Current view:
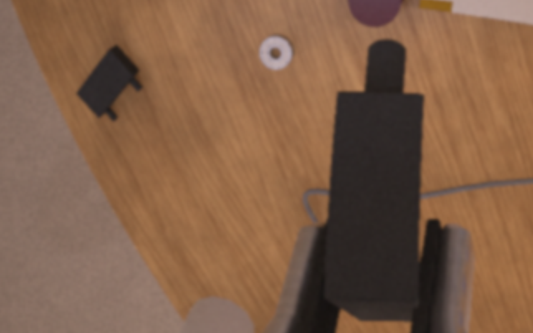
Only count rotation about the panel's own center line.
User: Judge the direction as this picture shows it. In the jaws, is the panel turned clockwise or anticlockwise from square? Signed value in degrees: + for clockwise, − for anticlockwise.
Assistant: 11.8
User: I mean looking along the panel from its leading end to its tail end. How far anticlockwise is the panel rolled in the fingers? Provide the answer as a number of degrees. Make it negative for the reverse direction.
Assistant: 11.8
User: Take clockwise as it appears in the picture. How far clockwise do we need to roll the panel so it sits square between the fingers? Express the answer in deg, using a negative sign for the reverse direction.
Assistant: -11.8
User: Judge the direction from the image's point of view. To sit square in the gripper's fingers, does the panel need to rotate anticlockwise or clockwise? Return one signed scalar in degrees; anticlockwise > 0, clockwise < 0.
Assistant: 11.8
